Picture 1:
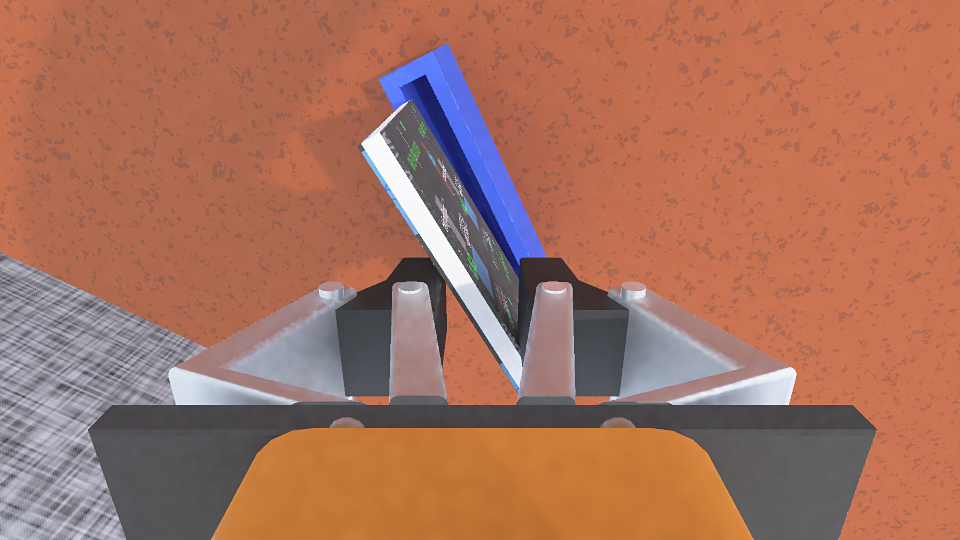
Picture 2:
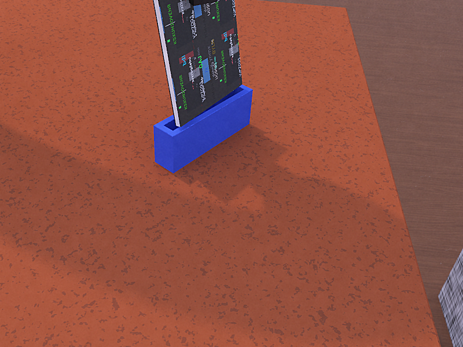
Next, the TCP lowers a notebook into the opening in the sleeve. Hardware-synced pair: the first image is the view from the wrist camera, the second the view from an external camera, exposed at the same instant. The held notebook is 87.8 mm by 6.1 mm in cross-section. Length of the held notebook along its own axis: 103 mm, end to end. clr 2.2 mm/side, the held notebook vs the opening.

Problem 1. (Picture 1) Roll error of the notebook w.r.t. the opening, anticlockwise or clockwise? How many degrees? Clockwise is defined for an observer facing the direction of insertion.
4° anticlockwise

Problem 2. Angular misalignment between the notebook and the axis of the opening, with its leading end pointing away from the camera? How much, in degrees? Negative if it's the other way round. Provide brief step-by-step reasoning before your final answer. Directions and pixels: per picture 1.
Leading end at [465, 204]
50 mm back along its center line: [472, 243]
If it were straight, that would be at [446, 259]
The difference has a component of 21.9 px nearer to the camera
At about 2.93 px/mm, that's 21.9 / 2.93 = 7.5 mm
Its rear end leans asin(7.5 / 50) = 9° that way, so its leading end points further from the camera
=> 9

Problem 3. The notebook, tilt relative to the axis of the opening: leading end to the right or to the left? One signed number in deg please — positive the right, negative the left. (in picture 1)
-7

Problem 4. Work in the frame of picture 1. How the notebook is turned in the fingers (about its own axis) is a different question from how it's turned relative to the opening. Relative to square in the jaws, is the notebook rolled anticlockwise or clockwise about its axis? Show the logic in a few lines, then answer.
Across its leading end, its midline runs from [459, 208] to [472, 200]
Square in the fingers, that would run from [457, 205] to [473, 204]
So it's rolled about 30° anticlockwise
=> anticlockwise

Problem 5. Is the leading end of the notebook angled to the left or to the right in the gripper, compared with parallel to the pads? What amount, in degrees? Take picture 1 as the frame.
4° left

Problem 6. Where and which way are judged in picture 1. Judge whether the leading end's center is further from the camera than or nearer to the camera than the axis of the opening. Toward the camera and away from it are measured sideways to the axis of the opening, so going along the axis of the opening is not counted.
further

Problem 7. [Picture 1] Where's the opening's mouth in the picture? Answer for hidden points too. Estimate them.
[468, 193]

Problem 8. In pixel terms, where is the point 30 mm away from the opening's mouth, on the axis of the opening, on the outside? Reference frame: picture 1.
[458, 221]

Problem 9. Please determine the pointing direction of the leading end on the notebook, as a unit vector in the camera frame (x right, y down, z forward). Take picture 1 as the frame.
[-0.07, -0.35, 0.93]

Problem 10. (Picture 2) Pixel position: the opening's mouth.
[206, 106]

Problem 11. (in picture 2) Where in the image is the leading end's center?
[210, 103]

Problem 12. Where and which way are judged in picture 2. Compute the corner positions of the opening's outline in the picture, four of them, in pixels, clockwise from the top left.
[163, 125], [235, 85], [244, 89], [172, 130]

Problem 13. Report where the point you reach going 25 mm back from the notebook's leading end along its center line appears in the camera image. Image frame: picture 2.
[207, 77]

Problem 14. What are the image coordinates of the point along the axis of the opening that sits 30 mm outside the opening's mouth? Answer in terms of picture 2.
[207, 75]

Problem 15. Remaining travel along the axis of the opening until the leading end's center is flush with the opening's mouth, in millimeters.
2.2 mm

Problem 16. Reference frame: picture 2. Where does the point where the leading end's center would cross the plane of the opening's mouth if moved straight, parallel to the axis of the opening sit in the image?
[210, 105]

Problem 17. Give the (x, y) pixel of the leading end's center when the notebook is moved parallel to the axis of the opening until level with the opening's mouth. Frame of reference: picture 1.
[466, 203]
